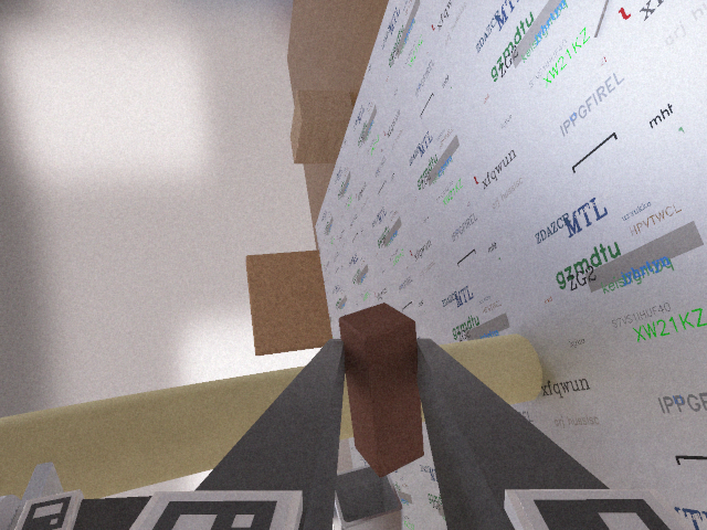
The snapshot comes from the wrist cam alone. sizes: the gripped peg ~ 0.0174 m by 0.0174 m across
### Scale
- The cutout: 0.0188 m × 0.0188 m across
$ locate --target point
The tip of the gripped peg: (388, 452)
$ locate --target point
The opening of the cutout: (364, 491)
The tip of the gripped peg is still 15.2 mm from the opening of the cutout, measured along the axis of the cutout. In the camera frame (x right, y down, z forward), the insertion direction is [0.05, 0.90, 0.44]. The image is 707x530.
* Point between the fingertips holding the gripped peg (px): (379, 353)
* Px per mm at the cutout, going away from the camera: 2.5
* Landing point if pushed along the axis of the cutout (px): (389, 483)

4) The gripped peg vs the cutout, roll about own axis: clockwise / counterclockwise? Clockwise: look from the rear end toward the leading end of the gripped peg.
Counterclockwise

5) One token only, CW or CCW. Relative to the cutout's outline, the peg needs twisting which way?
CW

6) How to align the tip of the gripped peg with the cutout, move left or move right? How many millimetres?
9.0 mm left

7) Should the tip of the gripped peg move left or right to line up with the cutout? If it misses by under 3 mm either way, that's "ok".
Left

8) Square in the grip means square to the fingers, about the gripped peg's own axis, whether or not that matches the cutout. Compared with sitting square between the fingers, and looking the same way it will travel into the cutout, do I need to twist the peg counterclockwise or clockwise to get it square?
clockwise

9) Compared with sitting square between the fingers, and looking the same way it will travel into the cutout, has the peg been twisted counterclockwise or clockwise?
counterclockwise

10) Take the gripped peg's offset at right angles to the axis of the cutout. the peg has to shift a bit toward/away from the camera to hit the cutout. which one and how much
toward, 2.8 mm

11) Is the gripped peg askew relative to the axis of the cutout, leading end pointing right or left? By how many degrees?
3 degrees right

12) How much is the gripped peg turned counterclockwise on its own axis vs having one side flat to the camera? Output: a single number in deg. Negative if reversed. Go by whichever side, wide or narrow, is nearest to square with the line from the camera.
28

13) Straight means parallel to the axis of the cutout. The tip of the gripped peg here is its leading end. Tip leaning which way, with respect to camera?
Toward the camera.

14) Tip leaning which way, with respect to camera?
Toward the camera.
